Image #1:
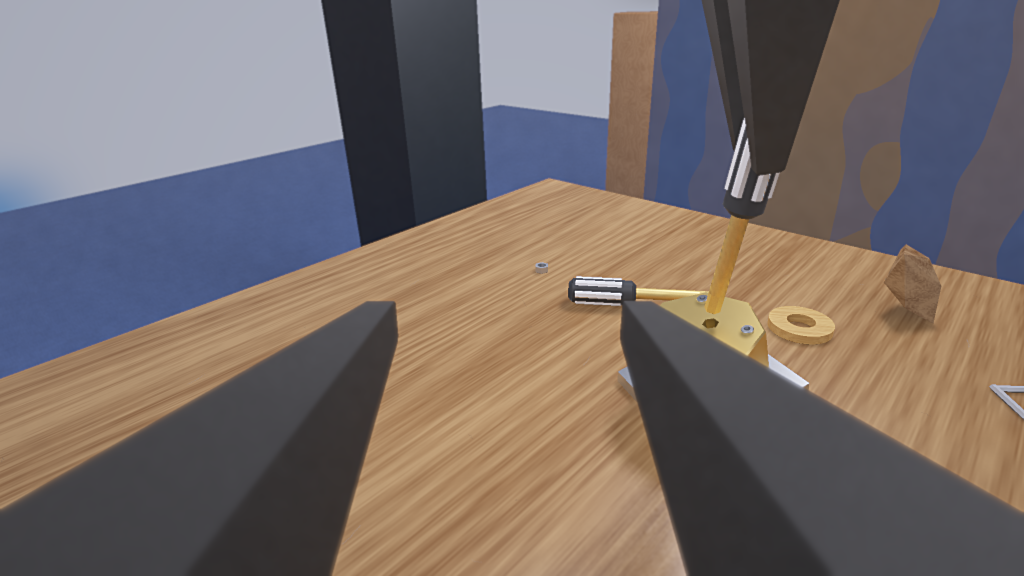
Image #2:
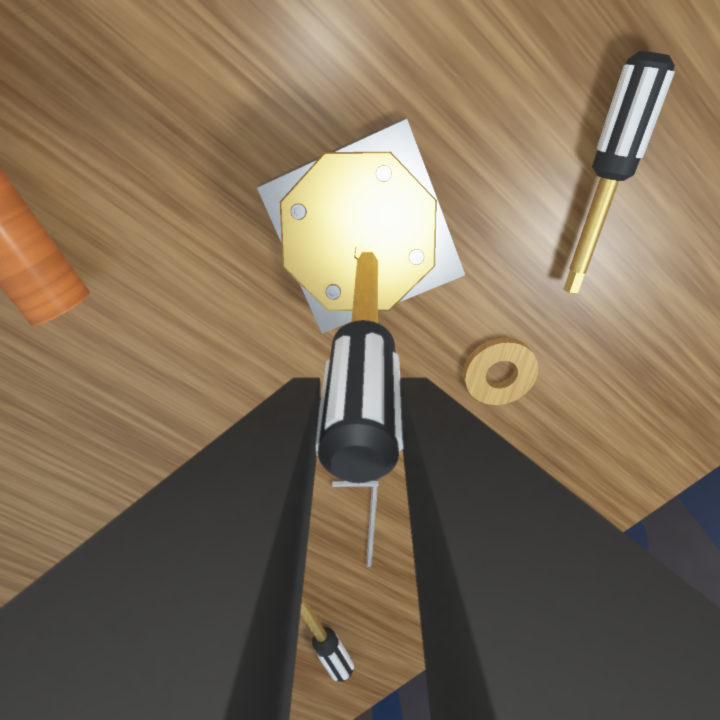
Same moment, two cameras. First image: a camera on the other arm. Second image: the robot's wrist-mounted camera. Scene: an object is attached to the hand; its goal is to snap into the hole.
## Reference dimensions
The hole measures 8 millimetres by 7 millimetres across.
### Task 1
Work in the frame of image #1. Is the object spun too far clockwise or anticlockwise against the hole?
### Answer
clockwise
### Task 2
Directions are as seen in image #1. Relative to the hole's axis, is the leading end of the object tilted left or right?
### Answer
left
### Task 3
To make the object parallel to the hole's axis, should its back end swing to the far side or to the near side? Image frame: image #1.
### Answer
near side
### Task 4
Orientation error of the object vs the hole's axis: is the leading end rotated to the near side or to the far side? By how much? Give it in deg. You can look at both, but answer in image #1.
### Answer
5° to the near side
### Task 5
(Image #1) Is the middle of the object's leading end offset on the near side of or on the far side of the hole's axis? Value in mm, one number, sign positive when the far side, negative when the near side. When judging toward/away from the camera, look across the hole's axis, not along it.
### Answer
+2
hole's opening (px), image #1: (710, 323)
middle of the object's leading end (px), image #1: (711, 310)
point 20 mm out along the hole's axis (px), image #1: (705, 290)
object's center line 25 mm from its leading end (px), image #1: (725, 265)
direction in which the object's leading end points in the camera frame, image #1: [-0.06, 0.84, 0.54]
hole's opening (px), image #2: (364, 253)
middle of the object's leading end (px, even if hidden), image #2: (367, 259)
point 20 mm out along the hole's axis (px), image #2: (361, 257)
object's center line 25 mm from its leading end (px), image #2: (365, 294)
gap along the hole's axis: 6 mm
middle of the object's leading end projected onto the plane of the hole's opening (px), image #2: (368, 258)
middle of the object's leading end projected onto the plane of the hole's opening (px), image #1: (713, 320)
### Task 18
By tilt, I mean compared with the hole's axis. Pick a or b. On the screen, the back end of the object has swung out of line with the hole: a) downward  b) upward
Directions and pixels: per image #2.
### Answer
a
